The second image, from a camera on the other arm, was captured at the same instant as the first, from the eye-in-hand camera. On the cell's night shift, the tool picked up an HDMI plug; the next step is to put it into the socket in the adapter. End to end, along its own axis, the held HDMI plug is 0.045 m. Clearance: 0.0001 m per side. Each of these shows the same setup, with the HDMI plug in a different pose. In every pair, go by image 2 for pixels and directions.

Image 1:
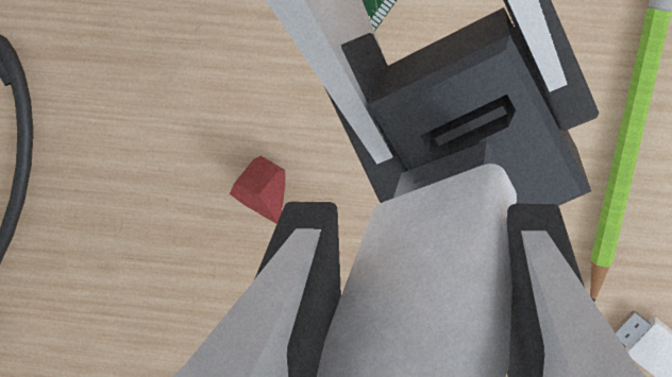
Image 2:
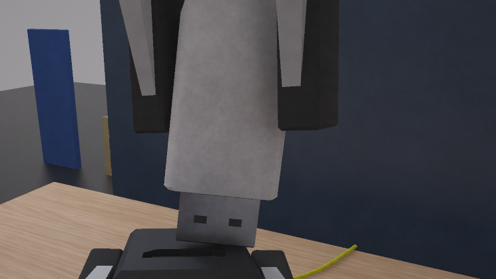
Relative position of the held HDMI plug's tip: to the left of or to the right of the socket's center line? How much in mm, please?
5.2 mm right
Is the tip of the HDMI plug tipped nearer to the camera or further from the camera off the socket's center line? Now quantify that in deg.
0°
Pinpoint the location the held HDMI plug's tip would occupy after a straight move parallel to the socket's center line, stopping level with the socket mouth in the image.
x=214, y=245

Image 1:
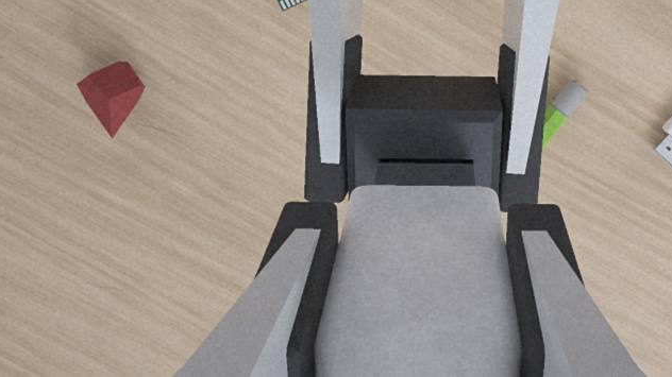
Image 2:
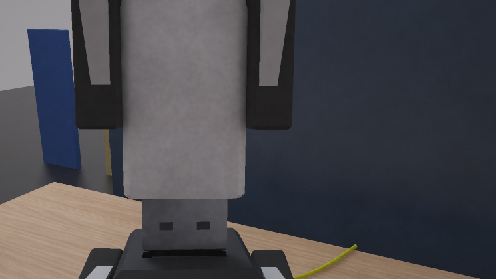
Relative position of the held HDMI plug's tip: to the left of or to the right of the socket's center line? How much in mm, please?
0.0 mm
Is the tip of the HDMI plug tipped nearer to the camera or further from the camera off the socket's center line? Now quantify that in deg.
0°
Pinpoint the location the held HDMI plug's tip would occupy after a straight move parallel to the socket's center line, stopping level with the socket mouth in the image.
x=184, y=252

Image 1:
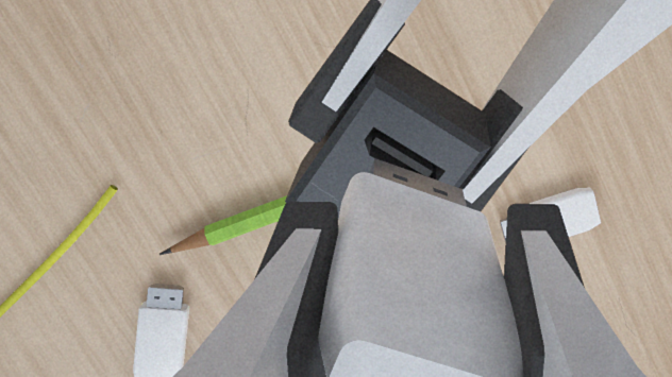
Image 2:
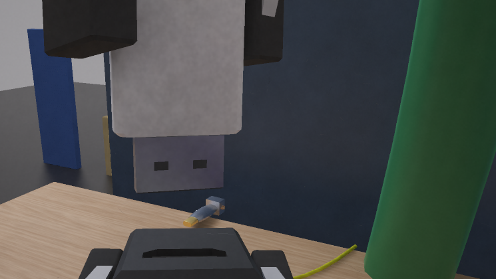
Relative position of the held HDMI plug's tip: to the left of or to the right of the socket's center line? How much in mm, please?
1.1 mm left
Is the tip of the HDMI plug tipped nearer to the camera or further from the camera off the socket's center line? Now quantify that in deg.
6° further
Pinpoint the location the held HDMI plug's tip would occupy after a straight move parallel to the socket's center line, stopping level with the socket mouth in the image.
x=178, y=257

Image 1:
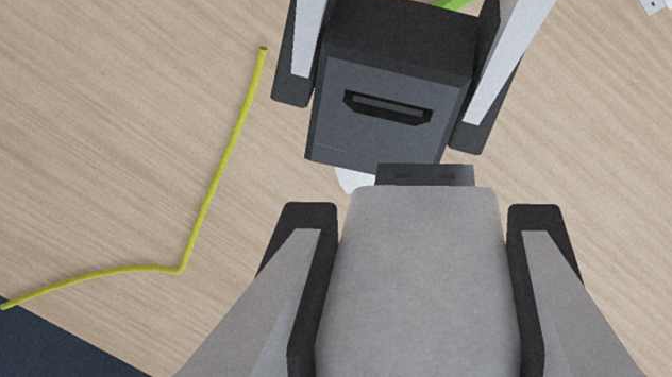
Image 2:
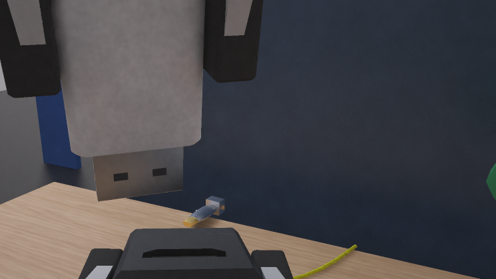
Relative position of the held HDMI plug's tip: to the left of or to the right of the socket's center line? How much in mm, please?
7.6 mm left
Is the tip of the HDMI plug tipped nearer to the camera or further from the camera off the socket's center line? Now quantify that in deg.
24° further
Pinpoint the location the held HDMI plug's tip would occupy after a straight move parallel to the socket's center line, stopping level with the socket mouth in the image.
x=140, y=253

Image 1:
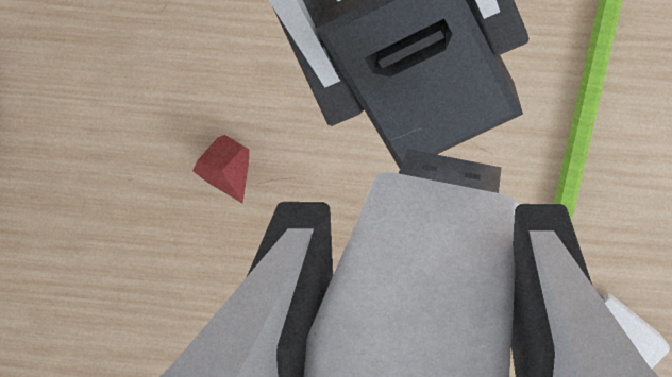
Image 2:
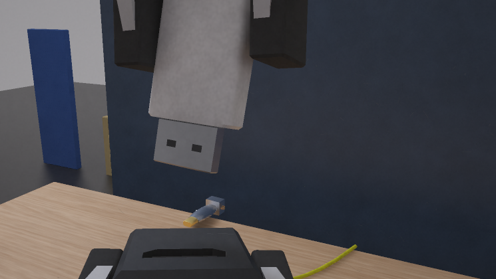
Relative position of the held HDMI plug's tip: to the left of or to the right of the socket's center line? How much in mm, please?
0.5 mm right
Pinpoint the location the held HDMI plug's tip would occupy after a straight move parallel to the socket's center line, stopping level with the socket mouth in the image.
x=187, y=230
